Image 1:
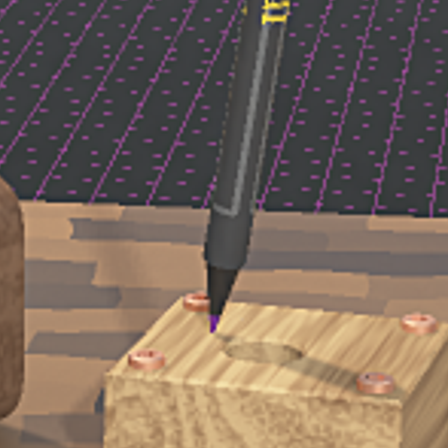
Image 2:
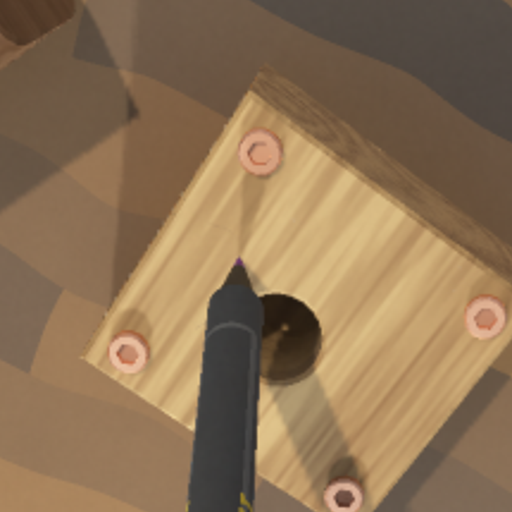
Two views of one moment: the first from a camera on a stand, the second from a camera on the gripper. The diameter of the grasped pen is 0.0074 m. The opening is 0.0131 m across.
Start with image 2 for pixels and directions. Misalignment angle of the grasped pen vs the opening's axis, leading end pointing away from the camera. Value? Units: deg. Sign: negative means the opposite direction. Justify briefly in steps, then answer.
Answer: Leading end at (239, 260)
50 mm back along its center line: (223, 468)
If it were straight, that would be at (193, 386)
The difference has a component of 73.4 px farther from the camera
At about 8.29 px/mm, that's 73.4 / 8.29 = 8.9 mm
Its rear end leans asin(8.9 / 50) = 10° that way, so its leading end points closer to the camera
Answer: -10
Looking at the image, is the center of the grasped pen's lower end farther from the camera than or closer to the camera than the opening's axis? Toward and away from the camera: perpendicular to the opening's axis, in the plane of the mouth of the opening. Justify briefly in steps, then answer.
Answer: Image 2: leading end at (239, 260), opening at (277, 339)
Image 1: leading end at (212, 331), opening at (264, 350)
Let g be the gap along the axis, d the offset away from image 2's camera, and s the offset to the right in image 2
s ≈ -8.3 mm
In image 2 it looks -9.3 mm out along the axis: 0.33 g + 0.94 d + 0.06 s = -9.3
In image 1 it looks 2.9 mm out along the axis: 0.95 g - 0.3 d + 0.02 s = 2.9
Solving: g = 0.2 mm, d = -9.4 mm
Answer: Closer
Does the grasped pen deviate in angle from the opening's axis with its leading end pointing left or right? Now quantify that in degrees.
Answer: 7° left
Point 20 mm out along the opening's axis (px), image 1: (268, 235)
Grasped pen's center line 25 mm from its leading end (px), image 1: (234, 200)
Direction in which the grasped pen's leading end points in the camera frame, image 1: [-0.15, 0.85, 0.51]
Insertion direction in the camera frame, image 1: [-0.02, 0.93, 0.35]
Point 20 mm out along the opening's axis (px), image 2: (265, 388)
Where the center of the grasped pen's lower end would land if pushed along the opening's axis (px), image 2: (239, 259)
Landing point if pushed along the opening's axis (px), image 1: (212, 333)
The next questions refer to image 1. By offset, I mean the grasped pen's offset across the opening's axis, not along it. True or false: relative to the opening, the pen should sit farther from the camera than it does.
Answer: False
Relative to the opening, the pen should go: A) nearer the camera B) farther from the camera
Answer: A
